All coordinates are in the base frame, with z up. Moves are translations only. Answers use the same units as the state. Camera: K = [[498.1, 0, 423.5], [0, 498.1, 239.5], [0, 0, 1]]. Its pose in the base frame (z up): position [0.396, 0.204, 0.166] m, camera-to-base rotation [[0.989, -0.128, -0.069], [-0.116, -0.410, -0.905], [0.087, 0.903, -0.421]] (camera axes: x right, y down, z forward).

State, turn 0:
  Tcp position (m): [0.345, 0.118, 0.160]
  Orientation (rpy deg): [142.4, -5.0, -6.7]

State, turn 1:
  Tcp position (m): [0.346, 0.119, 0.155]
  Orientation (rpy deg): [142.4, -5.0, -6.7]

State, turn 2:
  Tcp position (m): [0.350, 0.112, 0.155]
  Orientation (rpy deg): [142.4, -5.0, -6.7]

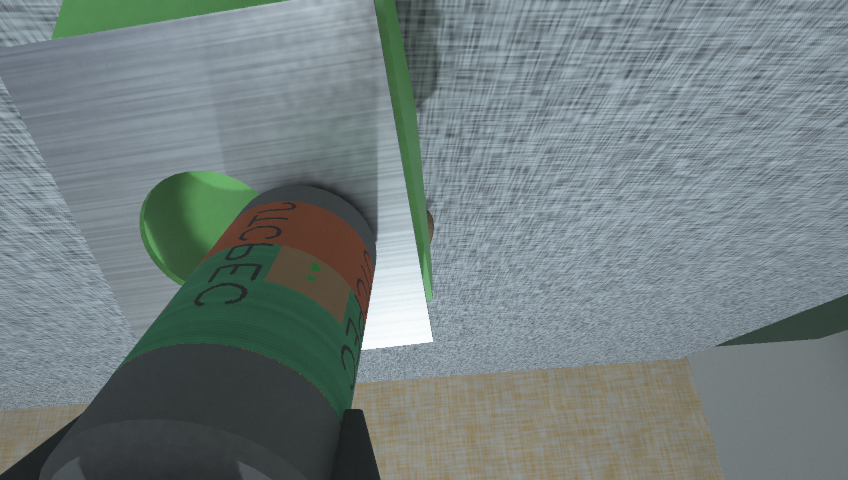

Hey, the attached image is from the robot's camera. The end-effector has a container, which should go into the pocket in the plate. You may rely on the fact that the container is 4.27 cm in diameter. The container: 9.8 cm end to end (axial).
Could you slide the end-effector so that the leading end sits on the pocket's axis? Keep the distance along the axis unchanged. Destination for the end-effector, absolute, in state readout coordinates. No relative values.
[0.322, 0.117, 0.151]
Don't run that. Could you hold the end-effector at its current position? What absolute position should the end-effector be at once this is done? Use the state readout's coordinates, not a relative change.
[0.350, 0.112, 0.155]
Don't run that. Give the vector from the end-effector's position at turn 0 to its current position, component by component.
[0.005, -0.006, -0.005]
